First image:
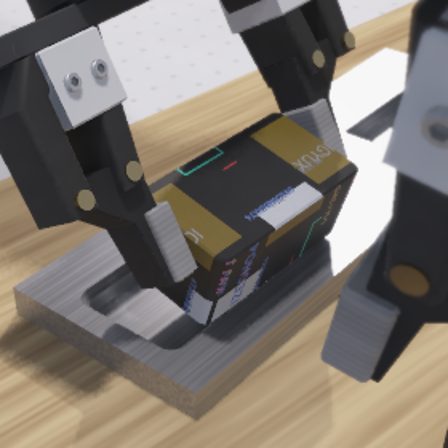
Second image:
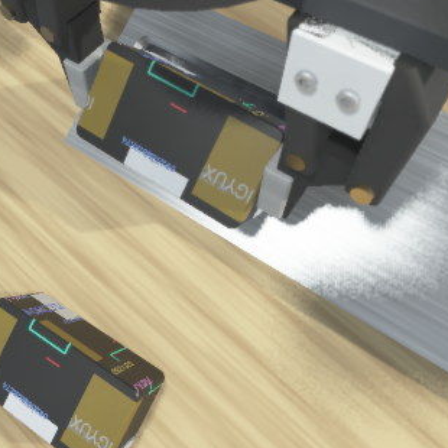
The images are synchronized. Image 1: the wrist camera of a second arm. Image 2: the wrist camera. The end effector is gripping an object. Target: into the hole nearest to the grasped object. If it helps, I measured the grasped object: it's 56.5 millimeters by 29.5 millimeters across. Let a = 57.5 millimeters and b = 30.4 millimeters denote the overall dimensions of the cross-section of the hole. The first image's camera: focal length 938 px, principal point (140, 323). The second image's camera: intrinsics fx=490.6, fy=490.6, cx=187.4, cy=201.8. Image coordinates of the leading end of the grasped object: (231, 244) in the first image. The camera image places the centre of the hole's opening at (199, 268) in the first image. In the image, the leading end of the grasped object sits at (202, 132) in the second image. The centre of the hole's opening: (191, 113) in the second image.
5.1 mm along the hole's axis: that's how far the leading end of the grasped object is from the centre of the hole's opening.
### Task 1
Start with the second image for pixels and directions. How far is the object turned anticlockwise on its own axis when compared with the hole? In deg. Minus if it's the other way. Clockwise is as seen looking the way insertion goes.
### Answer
-1
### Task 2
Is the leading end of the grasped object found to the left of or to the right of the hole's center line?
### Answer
right
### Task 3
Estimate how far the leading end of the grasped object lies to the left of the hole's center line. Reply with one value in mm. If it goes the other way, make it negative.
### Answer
-5.1
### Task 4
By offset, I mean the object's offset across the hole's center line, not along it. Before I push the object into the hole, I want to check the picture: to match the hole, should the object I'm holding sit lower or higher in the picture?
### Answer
higher
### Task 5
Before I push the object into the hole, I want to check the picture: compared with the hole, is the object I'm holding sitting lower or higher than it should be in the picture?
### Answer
lower
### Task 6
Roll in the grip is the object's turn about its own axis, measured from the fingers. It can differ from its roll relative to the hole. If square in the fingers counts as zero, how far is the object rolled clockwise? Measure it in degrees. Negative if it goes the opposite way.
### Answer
1
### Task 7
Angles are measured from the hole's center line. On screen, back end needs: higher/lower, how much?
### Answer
Higher, 13°
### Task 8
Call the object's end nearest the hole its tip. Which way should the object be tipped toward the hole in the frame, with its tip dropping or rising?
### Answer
dropping
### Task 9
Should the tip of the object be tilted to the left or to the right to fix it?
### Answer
The tip should be tilted to the left.
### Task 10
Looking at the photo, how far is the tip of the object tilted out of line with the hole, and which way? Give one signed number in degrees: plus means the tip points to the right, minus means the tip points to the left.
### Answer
7°
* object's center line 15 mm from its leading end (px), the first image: (245, 203)
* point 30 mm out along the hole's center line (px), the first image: (199, 172)
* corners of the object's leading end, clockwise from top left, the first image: (122, 260), (255, 175), (332, 230), (203, 326)
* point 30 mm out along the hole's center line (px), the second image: (159, 83)
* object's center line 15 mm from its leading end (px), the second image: (182, 132)
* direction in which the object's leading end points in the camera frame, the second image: [0.40, -0.13, 0.91]
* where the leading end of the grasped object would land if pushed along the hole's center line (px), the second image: (206, 136)
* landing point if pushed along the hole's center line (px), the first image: (231, 260)
